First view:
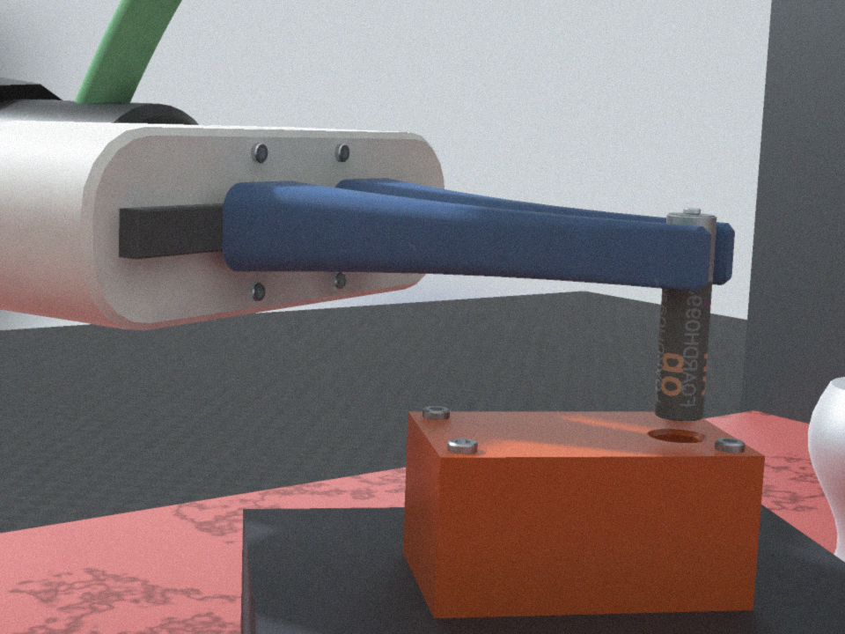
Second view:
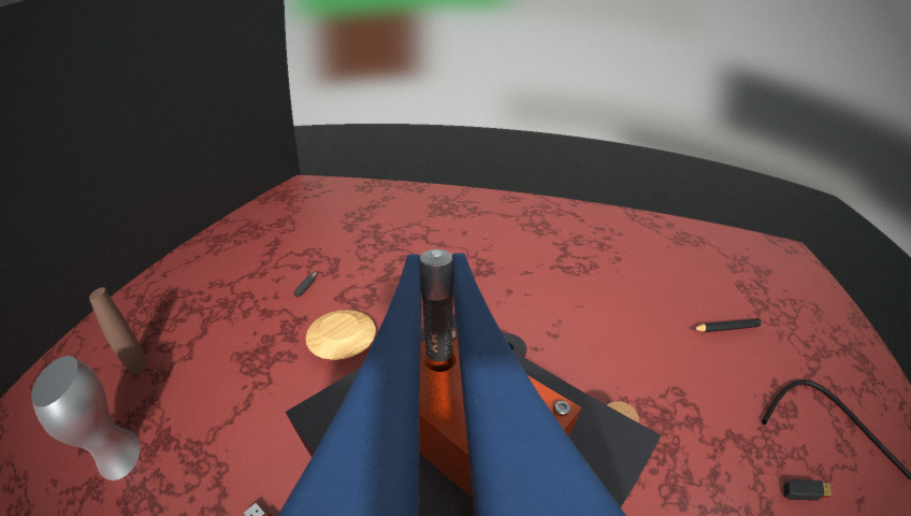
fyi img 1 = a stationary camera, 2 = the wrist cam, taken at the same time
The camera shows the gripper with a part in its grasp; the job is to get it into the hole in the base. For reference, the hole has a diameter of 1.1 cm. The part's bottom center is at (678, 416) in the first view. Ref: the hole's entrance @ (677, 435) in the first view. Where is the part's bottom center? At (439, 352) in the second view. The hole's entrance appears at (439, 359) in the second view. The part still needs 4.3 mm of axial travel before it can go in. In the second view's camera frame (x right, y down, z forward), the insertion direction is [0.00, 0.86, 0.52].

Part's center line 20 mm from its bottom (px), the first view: (684, 325)
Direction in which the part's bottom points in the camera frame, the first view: [-0.04, 0.99, 0.15]
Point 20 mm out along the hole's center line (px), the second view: (438, 322)
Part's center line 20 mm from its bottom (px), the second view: (438, 313)
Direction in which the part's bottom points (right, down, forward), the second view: [0.00, 0.86, 0.52]
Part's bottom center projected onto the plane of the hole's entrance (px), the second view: (439, 359)
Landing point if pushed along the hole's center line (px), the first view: (677, 435)

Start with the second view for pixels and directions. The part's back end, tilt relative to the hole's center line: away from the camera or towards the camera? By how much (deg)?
0 degrees

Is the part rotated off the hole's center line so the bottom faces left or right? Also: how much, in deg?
0 degrees
